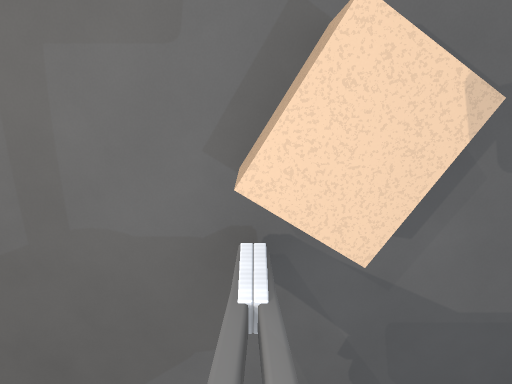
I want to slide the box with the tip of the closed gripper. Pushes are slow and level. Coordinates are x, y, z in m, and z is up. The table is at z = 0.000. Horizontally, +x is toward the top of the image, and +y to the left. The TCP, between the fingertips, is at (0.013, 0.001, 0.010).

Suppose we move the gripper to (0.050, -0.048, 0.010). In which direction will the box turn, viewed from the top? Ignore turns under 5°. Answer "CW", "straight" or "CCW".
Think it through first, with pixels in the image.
The push goes from (253, 259) to (366, 182).
In the image, it goes mostly right.
The center of mass is at (346, 139). Projected to the push's height, it's at (339, 137).
The push's line passes below the center of mass.
Pushing right, below the center of mass, turns it counterclockwise.
Answer: CCW
